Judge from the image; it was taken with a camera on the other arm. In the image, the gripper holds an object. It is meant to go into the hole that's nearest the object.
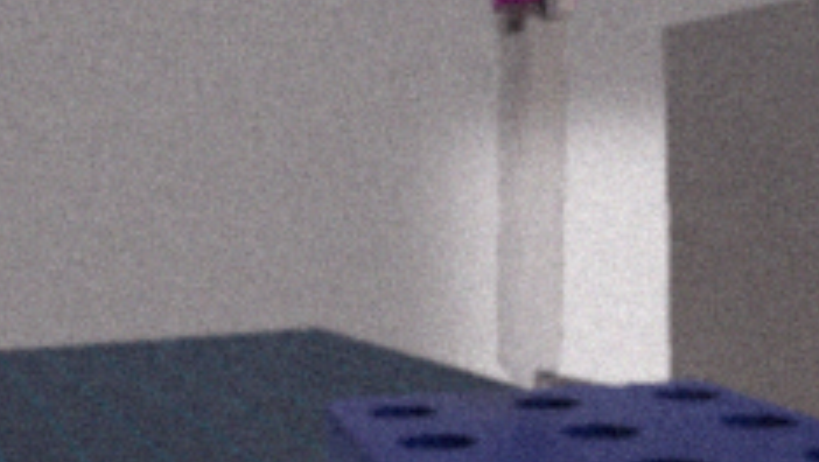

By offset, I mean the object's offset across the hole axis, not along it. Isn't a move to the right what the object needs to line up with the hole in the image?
Yes
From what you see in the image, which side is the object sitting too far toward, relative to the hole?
The left
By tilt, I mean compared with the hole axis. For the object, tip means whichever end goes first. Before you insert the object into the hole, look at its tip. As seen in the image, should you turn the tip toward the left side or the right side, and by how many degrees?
The right side, 2 degrees
